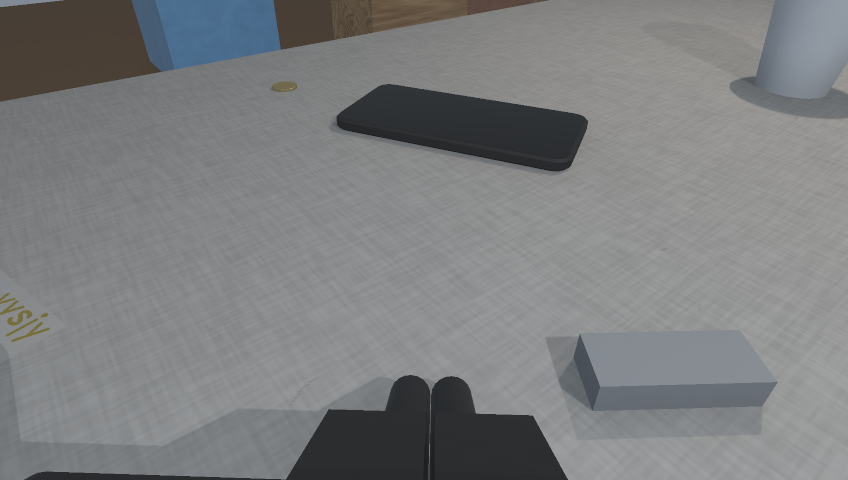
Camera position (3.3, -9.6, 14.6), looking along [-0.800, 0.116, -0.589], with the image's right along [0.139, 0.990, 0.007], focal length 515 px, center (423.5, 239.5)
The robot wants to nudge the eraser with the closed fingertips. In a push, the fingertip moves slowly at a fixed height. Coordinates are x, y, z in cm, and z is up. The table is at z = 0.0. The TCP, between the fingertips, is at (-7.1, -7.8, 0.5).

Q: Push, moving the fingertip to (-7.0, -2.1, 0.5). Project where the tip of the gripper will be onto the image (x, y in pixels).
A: (597, 380)

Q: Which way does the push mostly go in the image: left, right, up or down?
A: right

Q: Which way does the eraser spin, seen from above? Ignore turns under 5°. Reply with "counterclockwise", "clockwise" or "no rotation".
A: no rotation

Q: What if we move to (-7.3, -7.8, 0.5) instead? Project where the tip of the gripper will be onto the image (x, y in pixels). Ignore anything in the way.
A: (429, 391)

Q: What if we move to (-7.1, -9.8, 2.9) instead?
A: (364, 353)

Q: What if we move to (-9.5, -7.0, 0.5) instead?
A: (441, 340)

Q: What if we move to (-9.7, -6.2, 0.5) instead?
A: (461, 334)
